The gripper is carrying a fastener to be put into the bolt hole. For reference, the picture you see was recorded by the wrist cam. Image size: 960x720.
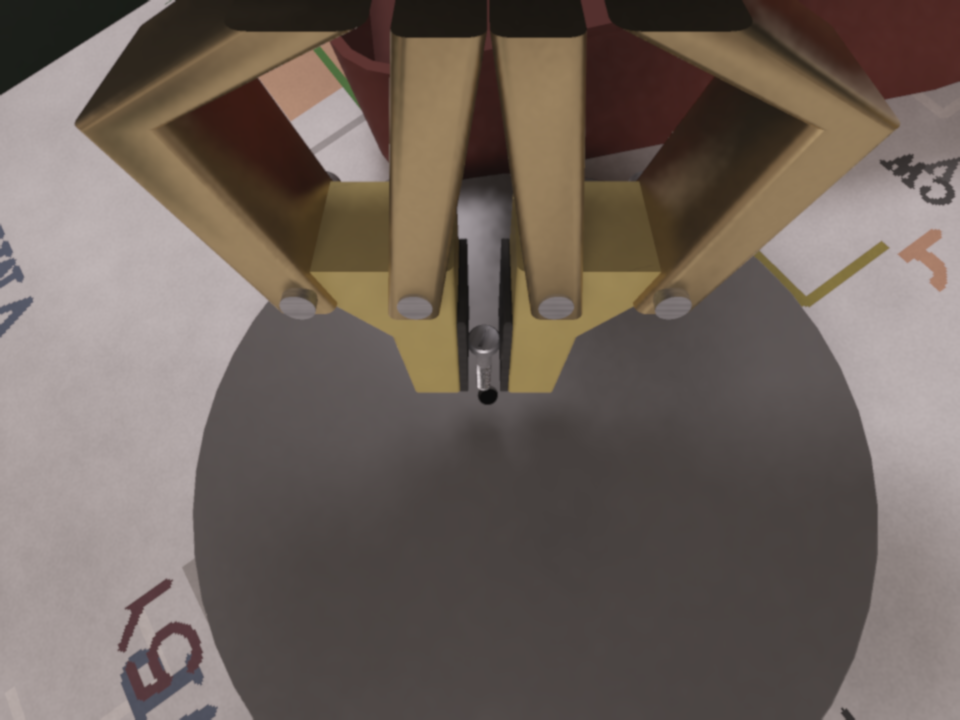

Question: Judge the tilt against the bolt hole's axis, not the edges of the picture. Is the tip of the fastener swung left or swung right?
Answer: It's swung left.
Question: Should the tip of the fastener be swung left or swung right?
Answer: It should be swung right.
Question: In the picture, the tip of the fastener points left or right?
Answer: left
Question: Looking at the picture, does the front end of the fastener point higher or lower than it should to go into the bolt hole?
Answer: lower
